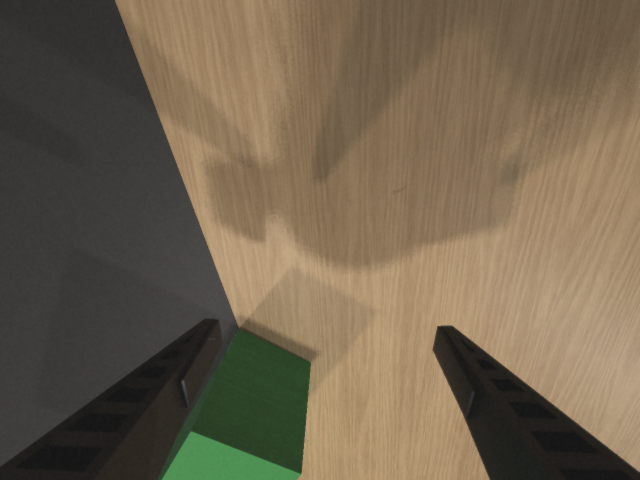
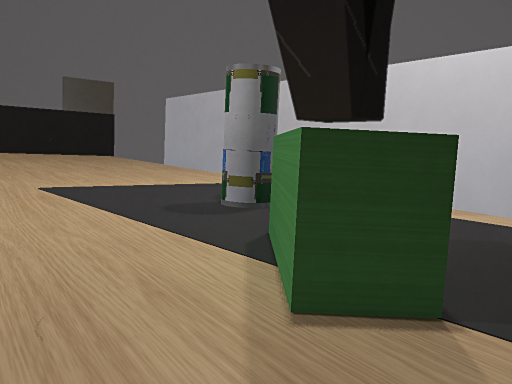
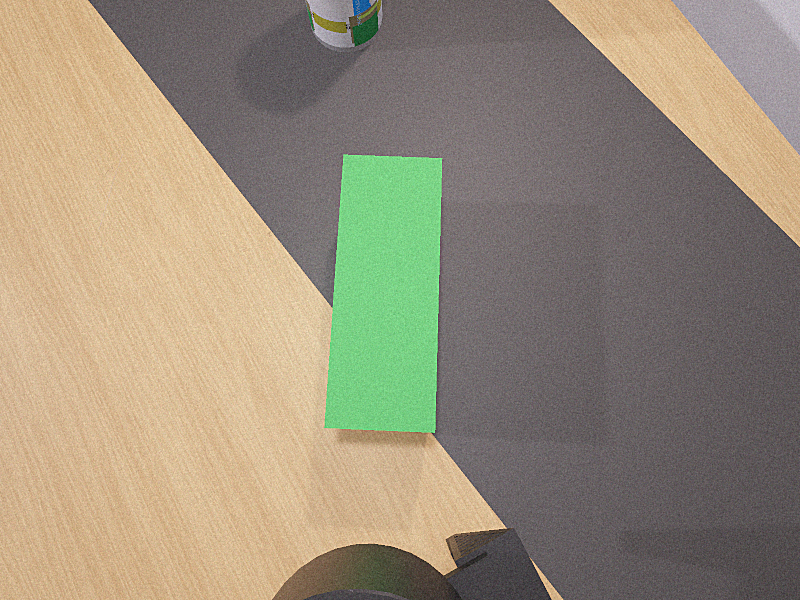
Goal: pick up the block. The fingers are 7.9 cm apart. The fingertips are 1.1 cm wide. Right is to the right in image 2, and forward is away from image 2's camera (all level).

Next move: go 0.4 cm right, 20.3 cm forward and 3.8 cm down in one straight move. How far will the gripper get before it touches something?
About 9.6 cm
